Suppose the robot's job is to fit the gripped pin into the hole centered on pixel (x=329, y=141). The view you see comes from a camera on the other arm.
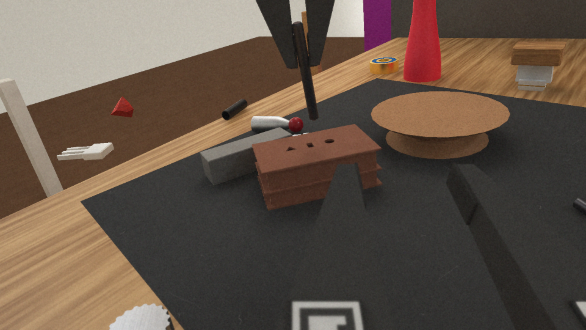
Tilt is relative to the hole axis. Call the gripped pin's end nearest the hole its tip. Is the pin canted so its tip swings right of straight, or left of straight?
Right

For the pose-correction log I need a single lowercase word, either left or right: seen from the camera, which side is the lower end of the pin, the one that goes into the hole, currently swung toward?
right

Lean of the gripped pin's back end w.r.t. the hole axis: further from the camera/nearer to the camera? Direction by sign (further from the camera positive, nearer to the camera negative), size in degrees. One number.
-9

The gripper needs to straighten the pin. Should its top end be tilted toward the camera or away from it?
away
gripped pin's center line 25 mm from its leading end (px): [308, 87]
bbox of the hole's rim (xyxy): [324, 139, 334, 143]
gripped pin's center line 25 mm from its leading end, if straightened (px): [310, 85]
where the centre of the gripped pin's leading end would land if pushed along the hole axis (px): [316, 142]
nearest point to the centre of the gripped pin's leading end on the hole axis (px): [327, 117]
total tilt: 9°
